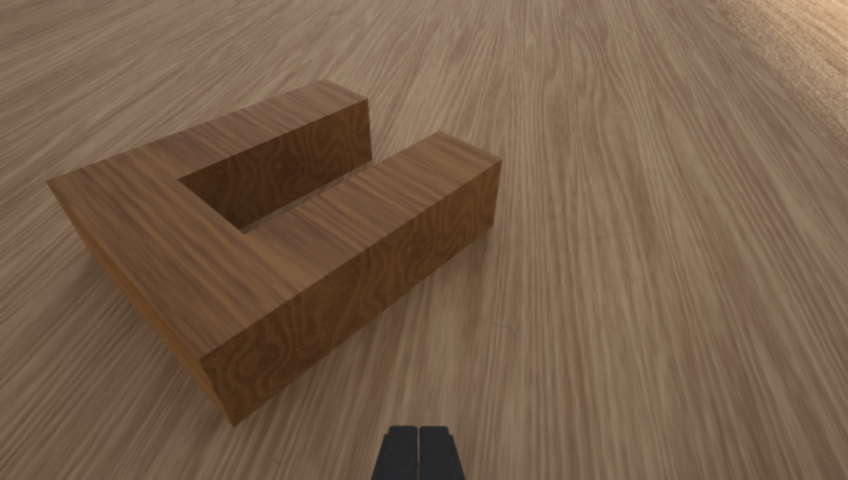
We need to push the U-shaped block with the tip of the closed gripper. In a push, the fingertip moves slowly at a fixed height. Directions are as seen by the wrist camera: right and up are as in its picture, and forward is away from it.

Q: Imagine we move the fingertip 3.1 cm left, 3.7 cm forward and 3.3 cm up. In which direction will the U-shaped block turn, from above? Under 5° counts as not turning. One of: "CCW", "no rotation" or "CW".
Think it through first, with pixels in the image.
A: The push goes from (418, 441) to (316, 277).
In the image, it goes mostly up.
The center of mass is at (276, 213). Projected to the push's height, it's at (278, 221).
The push's line passes through the center of mass.
Pushing up, through the center of mass, slides it with almost no turn.
Answer: no rotation
